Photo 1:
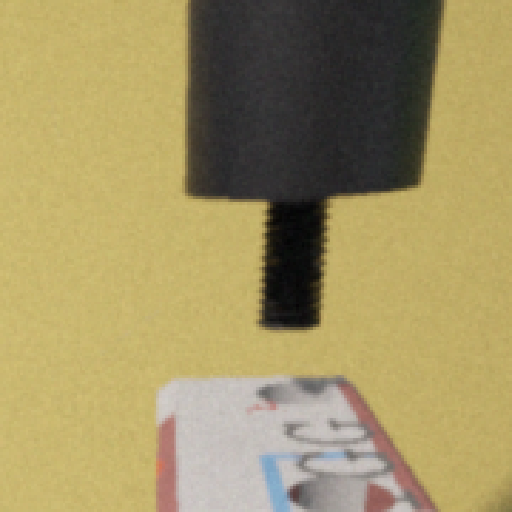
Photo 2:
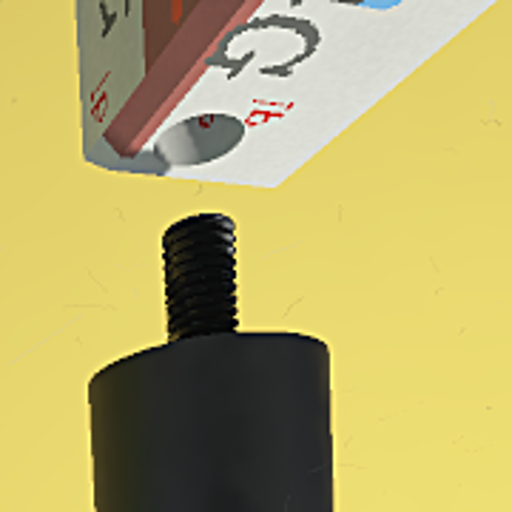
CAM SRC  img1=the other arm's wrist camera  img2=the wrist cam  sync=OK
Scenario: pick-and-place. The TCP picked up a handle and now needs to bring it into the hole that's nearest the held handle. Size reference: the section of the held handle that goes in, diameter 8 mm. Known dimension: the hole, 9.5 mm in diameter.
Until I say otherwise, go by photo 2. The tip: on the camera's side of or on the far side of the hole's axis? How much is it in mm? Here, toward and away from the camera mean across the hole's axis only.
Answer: 2.5 mm to the far side

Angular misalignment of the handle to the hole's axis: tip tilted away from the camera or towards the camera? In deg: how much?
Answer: 0°
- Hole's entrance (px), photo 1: (294,393)
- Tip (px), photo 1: (288,324)
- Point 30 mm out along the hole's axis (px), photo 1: (315,126)
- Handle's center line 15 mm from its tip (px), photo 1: (298,194)
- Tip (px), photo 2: (197,229)
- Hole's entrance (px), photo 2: (198,141)
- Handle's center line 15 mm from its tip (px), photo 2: (203,368)
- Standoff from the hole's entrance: 8.0 mm
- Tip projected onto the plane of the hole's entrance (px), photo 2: (194,154)
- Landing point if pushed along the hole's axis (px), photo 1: (284,387)

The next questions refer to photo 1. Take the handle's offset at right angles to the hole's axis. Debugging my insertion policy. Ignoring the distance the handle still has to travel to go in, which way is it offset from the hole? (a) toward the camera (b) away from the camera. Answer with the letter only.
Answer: b

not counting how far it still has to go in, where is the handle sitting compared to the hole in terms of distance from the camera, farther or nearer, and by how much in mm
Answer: farther, 2.1 mm

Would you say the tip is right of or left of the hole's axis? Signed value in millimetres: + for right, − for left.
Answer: -1.3
